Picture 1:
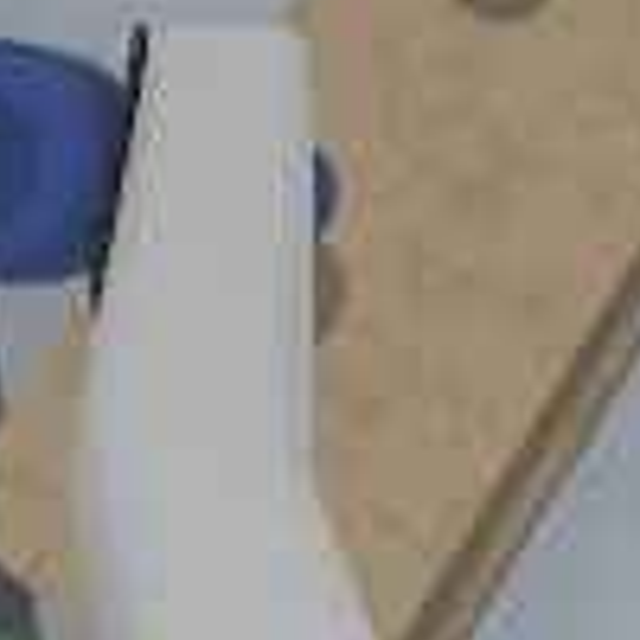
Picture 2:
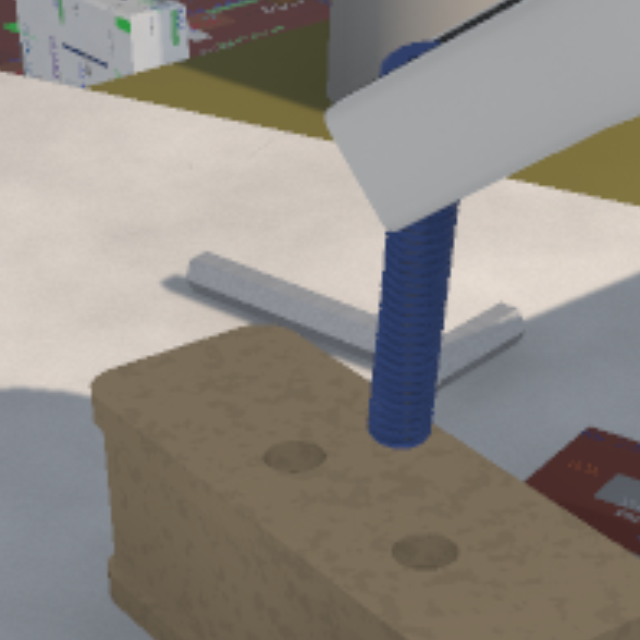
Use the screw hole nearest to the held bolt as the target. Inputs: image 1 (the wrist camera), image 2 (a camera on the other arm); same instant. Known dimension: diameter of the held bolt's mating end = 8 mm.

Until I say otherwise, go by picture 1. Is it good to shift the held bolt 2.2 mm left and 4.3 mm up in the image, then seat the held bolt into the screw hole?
Not yet. That move goes the wrong way. Tilt the held bolt's back end 8 degrees right and 8 degrees up in the image, pivoting on its tip. Shift the held bolt 2.2 mm left and 4.3 mm down in the image. Then push it straight in.
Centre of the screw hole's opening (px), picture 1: (291, 293)
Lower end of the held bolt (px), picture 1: (286, 195)
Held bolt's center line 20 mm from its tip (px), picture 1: (186, 183)
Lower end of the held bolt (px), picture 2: (398, 429)
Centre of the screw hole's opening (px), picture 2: (425, 551)
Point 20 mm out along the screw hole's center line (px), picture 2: (425, 411)
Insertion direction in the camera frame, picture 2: [-0.02, 0.84, 0.54]
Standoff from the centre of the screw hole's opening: 15.4 mm
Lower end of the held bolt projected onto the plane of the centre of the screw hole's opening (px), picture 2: (399, 536)
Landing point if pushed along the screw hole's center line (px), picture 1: (322, 234)
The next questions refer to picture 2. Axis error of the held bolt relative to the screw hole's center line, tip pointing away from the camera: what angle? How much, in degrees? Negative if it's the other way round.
10
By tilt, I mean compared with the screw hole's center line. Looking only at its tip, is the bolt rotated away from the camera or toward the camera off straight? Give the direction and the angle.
Away from the camera, 10°
